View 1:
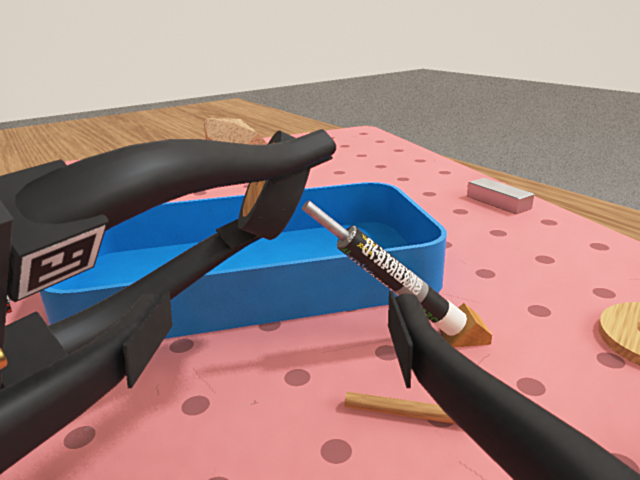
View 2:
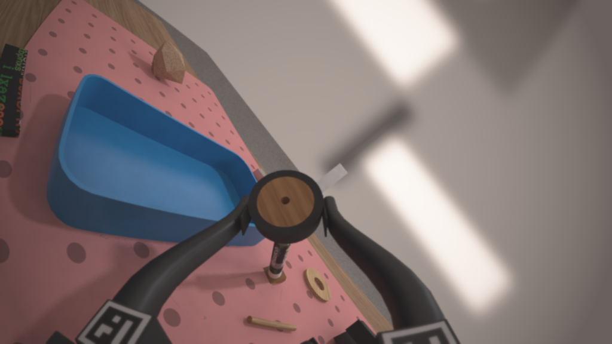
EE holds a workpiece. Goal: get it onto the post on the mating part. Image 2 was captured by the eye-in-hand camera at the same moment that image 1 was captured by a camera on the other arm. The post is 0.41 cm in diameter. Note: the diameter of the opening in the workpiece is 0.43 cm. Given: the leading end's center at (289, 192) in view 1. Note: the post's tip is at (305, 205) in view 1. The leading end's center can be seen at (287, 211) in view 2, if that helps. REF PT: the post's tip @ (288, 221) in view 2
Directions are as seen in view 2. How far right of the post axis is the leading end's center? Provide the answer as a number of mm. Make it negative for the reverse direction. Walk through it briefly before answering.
Leading end at (287, 211), post at (288, 221)
Gap along the axis ≈ 6.7 mm
Pushed straight on, it lands at (285, 218)
Its miss has a component of 3.3 px left
Scale that way ≈ 1.84 px/mm
Offset = 3.3 / 1.84 = 1.8 mm
So: -1.8

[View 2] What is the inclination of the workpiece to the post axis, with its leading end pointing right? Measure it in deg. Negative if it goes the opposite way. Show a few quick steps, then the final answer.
Leading end at (287, 211)
10 mm back along its center line: (285, 202)
If it were straight, that would be at (289, 199)
The difference has a component of 3.5 px left
At about 2.04 px/mm, that's 3.5 / 2.04 = 1.7 mm
Its tail end leans asin(1.7 / 10) = 10° that way, so its leading end points right
So: 10

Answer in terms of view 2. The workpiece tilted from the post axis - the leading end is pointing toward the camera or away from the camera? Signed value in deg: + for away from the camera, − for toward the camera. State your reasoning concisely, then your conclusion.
Leading end at (287, 211)
10 mm back along its center line: (285, 202)
If it were straight, that would be at (289, 199)
The difference has a component of 3.1 px toward the camera
At about 1.59 px/mm, that's 3.1 / 1.59 = 1.9 mm
Its tail end leans asin(1.9 / 10) = 11° that way, so its leading end points away from the camera
So: 11
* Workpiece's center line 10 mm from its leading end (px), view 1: (264, 181)
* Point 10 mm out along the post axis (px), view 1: (283, 187)
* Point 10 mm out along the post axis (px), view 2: (290, 210)
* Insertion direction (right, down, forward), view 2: [-0.20, 0.70, 0.68]
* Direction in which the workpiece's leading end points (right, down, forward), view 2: [0.00, 0.59, 0.81]
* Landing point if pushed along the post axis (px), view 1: (304, 204)
